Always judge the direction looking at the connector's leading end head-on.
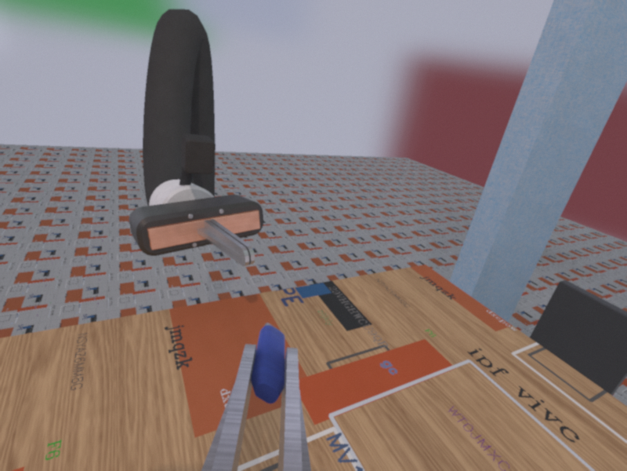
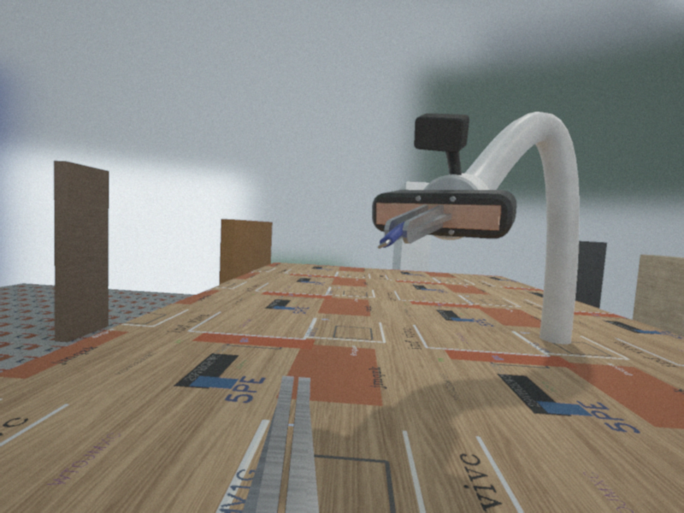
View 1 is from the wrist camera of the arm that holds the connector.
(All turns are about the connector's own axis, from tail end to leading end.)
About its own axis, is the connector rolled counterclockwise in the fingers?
yes
